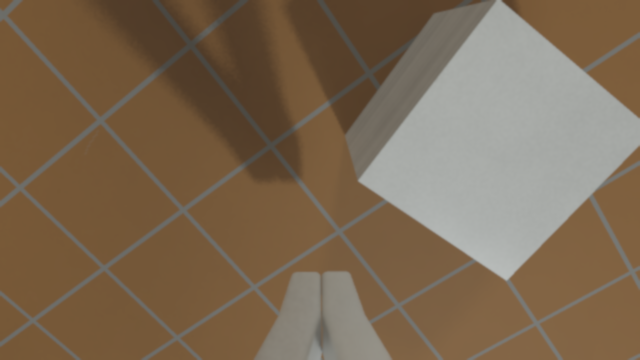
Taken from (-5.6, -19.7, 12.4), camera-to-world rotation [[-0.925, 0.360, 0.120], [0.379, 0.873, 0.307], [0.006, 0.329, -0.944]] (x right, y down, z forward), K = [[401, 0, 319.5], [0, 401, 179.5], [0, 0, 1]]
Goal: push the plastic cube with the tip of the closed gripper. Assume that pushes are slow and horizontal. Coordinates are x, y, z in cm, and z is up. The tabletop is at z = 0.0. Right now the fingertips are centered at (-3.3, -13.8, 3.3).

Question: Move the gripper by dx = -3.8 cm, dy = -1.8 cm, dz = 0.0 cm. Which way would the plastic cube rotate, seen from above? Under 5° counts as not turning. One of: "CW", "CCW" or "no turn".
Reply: no turn
